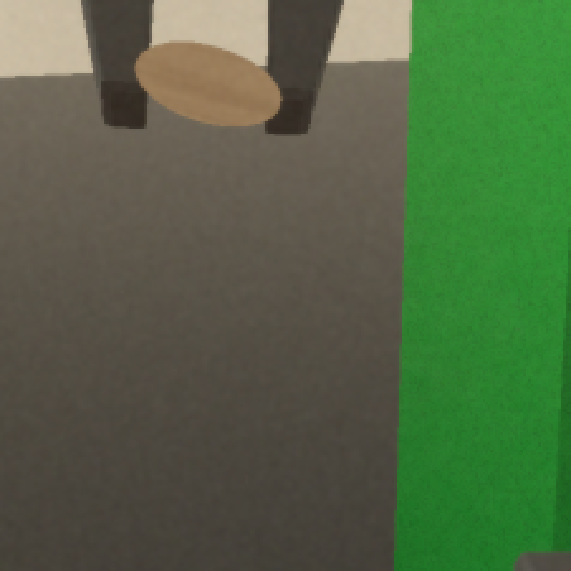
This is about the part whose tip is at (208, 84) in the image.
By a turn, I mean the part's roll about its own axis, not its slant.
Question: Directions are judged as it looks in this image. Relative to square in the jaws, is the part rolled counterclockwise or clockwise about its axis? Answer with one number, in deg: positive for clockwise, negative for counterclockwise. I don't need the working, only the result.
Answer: 14
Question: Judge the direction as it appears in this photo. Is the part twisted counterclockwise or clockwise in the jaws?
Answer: Clockwise
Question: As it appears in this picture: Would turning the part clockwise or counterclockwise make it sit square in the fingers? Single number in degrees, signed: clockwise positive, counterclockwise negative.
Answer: -14
